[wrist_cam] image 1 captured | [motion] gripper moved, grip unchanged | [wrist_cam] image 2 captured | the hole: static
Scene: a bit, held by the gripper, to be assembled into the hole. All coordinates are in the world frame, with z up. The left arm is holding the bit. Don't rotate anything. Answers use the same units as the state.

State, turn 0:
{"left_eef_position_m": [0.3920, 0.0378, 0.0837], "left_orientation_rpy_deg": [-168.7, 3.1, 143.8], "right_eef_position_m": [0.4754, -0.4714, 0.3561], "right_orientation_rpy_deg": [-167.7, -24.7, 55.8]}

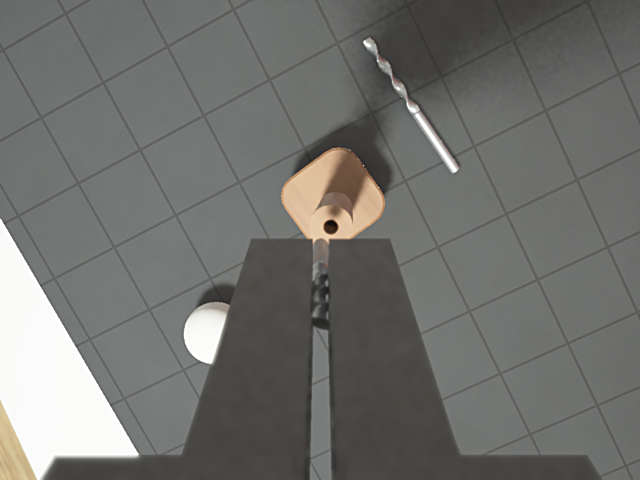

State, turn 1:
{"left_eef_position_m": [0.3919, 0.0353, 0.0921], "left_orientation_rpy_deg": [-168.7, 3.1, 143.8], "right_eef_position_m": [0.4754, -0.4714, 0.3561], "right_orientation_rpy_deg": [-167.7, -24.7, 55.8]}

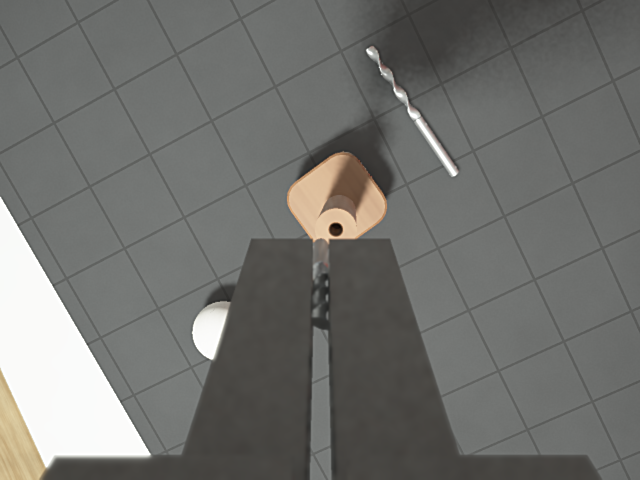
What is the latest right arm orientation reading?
[-167.7, -24.7, 55.8]
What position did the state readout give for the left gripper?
[0.3919, 0.0353, 0.0921]
